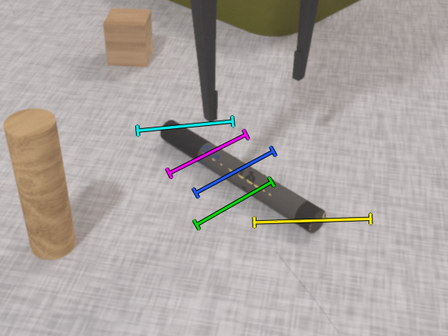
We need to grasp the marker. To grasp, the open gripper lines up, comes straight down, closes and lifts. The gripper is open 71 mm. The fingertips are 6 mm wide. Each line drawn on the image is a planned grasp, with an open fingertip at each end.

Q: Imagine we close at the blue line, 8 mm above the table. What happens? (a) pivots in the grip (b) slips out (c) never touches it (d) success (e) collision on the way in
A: d
